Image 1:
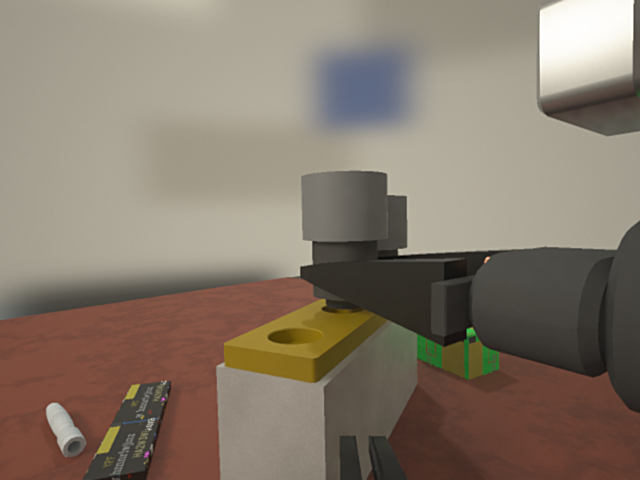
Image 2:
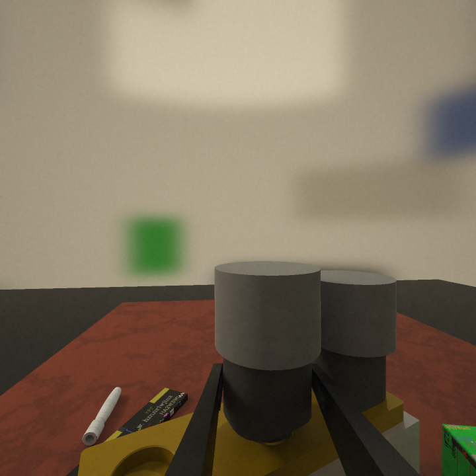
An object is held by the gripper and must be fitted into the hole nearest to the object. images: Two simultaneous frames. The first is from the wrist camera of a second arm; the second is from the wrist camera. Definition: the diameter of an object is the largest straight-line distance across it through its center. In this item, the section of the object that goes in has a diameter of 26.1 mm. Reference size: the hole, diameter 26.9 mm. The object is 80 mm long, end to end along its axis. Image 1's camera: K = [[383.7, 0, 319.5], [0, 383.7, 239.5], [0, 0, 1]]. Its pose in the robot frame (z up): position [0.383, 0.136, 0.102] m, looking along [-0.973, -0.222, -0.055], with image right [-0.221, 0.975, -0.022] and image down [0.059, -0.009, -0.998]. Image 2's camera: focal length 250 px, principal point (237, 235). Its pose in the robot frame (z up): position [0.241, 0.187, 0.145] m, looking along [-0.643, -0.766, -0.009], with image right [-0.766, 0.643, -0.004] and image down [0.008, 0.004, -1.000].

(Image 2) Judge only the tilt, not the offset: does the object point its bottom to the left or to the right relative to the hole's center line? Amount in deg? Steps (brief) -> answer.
Bottom at (267, 422)
50 mm back along its center line: (266, 325)
If it were straight, that would be at (266, 325)
The difference has a component of 0.1 px to the left
At about 1.97 px/mm, that's 0.1 / 1.97 = 0.1 mm
Its rear end leans asin(0.1 / 50) = 0° that way
=> 0°

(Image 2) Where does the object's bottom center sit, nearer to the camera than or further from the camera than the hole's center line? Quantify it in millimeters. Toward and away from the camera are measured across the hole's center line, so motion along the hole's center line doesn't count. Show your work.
Image 2: bottom at (267, 422), hole at (267, 422)
Image 1: bottom at (346, 304), hole at (343, 308)
Let g be the gap along the axis, d the offset away from image 2's camera, and s the offset to the right in image 2
s ≈ -0.1 mm
In image 2 it looks 0.1 mm out along the axis: 0.8 g + 0.6 d = 0.1
In image 1 it looks 2.1 mm across the axis (right is positive): -0.56 d + 0.83 s = 2.1
Solving: g = 3.0 mm, d = -3.9 mm
=> nearer, 3.9 mm

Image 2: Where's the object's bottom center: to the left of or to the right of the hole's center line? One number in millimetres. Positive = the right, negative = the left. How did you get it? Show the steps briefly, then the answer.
Bottom at (267, 422), hole at (267, 422)
Gap along the axis ≈ 3.0 mm
Pushed straight in, it lands at (267, 428)
Its miss has a component of 0.1 px to the left
Scale that way ≈ 1.94 px/mm
Offset = 0.1 / 1.94 = 0.1 mm
=> -0.1
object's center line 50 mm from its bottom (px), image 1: (344, 224)
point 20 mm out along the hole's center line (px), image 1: (342, 277)
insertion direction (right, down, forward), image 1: [0.02, 1.00, 0.06]
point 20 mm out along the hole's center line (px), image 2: (267, 385)
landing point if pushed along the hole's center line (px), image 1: (346, 309)
